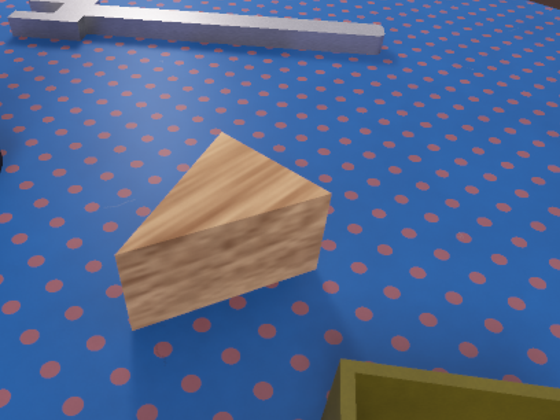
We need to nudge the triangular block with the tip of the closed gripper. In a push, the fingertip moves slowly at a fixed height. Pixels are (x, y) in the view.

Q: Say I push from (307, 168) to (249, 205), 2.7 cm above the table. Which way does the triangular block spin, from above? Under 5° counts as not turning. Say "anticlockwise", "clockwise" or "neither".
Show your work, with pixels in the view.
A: In the view, it goes mostly left.
The center of mass is at (227, 228). Projected to the push's height, it's at (227, 218).
The push's line passes through the center of mass.
Pushing left, through the center of mass, slides it with almost no turn.
Answer: neither
